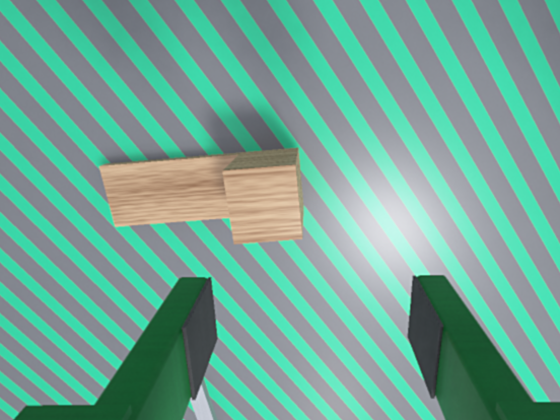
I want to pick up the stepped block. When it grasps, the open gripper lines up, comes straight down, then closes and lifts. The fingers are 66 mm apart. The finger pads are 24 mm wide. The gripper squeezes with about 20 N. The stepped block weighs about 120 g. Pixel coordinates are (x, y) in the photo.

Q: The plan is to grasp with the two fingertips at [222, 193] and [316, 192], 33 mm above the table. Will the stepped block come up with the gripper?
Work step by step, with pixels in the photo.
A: Way in: clear.
The fingers overlap it by 35 mm from their tips.
Width at the pads: 45 mm
Once gripped, the pads press on it head-on.
Weight: about 120 g
Center of mass: [242, 191], 20 mm horizontally from the middle of where it's gripped
The pads can hold that.
Answer: Yes
